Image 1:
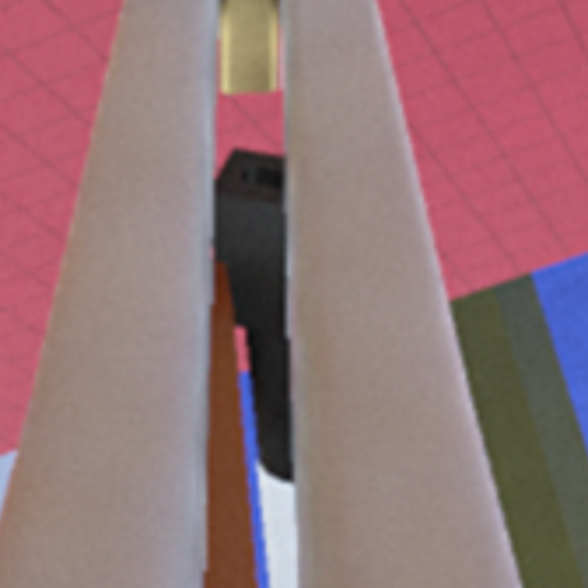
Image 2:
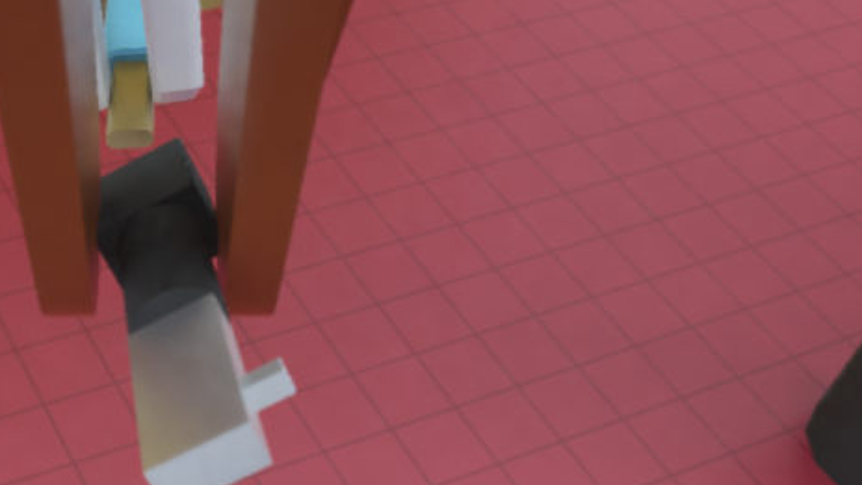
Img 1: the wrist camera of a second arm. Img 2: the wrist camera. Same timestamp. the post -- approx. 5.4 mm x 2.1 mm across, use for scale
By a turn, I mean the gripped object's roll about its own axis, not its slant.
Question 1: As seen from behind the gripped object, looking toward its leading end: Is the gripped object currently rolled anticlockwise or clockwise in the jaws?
anticlockwise
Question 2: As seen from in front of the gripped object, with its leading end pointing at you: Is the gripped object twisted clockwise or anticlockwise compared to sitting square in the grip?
clockwise
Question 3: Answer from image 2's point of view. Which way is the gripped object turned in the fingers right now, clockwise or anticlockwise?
anticlockwise
